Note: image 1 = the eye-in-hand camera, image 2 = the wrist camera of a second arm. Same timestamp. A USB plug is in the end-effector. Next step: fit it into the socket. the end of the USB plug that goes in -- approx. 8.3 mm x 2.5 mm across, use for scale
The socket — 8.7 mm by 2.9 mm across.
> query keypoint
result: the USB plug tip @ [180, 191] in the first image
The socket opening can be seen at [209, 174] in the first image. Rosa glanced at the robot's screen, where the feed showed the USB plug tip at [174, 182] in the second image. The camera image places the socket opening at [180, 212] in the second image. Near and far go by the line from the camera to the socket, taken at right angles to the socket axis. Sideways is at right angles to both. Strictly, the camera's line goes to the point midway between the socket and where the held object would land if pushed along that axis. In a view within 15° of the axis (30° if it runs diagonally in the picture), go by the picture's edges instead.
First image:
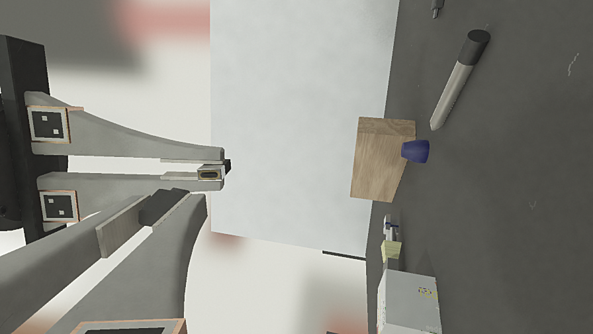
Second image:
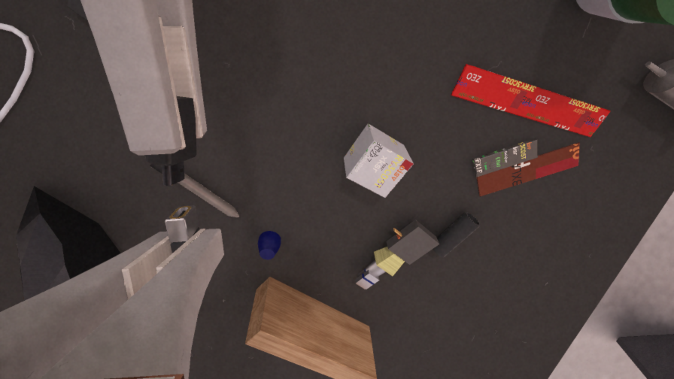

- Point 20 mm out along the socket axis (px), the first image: [195, 187]
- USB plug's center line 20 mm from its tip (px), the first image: [162, 214]
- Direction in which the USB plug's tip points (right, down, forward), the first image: [-0.02, -0.37, 0.93]
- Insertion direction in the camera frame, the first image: [-0.02, -0.23, 0.97]
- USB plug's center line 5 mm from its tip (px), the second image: [173, 165]
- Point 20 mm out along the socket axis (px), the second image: [168, 154]
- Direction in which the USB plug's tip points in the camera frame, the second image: [-0.11, 0.94, 0.31]
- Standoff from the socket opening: 13.3 mm
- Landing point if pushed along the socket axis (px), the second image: [183, 222]
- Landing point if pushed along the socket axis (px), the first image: [191, 182]

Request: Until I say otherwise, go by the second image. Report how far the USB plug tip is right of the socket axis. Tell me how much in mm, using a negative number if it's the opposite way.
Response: 0.0

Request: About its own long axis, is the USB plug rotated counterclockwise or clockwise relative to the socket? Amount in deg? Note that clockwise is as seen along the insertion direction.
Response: Clockwise, 14 degrees

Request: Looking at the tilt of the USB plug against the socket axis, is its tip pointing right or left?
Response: Left

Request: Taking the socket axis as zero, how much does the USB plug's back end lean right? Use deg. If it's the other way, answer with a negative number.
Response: 7

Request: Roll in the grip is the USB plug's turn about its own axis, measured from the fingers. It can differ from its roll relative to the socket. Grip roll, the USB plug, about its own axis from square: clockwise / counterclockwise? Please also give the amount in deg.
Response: Clockwise, 14 degrees

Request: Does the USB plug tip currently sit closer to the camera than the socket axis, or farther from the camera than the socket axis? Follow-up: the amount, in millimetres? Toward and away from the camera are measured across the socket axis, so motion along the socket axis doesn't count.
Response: Closer, 10.0 mm

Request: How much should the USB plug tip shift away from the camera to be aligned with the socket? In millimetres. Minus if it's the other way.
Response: 10.0
